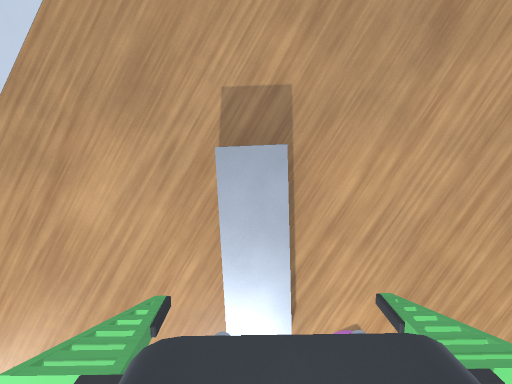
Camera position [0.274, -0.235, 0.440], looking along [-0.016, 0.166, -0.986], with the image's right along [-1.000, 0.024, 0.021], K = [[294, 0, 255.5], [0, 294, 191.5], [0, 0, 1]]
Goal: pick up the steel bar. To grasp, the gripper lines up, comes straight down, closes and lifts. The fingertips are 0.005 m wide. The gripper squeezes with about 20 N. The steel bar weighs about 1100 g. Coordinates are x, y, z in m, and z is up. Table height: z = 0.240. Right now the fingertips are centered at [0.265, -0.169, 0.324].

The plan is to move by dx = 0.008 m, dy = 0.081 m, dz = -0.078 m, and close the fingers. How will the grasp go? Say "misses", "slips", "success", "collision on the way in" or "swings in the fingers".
swings in the fingers

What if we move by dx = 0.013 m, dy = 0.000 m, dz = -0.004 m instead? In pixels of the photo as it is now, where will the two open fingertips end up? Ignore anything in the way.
[142, 296] and [341, 294]

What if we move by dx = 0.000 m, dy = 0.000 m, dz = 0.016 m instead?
[159, 323] and [393, 320]
